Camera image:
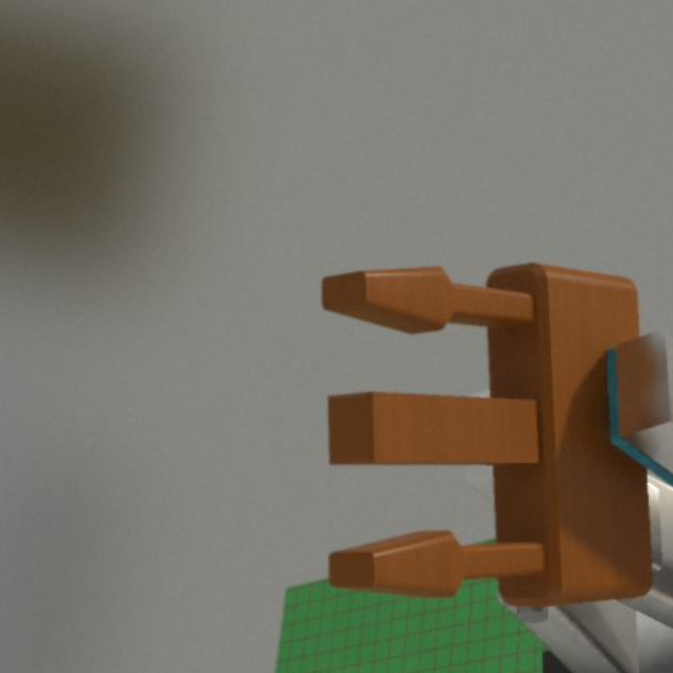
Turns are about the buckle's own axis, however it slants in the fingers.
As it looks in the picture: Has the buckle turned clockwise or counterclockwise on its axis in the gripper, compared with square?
Clockwise
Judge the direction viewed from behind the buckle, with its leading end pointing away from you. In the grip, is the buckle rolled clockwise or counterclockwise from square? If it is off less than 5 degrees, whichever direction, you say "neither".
Counterclockwise
